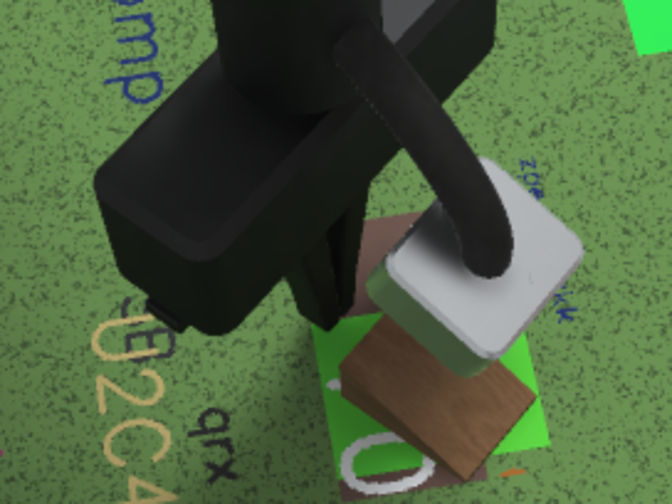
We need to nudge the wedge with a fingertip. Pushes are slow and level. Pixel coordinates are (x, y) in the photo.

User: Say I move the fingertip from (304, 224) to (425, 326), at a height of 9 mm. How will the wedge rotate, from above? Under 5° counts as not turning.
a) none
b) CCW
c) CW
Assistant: c
